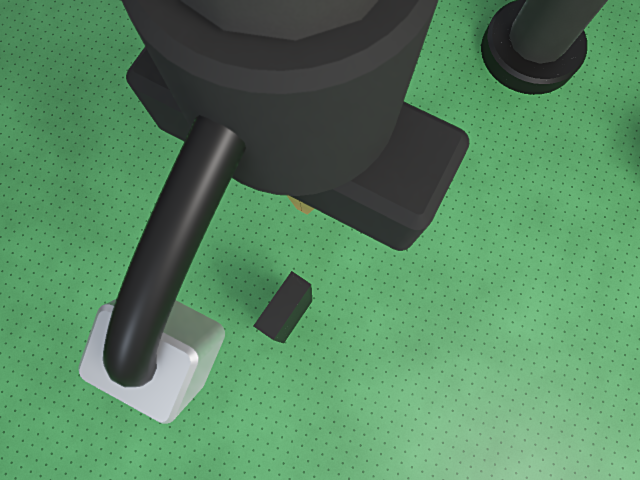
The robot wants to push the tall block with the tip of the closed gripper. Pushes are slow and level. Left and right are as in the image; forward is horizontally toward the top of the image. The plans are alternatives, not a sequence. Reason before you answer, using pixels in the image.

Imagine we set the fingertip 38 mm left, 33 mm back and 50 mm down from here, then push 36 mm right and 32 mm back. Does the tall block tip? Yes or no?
Center of mass: [287, 311]
Path: [250, 277] to [302, 324]
The push is 61 mm up, and the edge of the base is 8 mm past the center of mass.
Tipping takes table friction over about 0.1, and most tables have more.
Answer: Yes

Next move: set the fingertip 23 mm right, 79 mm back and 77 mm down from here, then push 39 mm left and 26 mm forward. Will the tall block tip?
Center of mass: [287, 311]
Path: [338, 347] to [284, 310]
The push is 33 mm up, and the edge of the base is 7 mm past the center of mass.
Tipping takes table friction over about 0.2, and most tables have more.
Answer: Yes
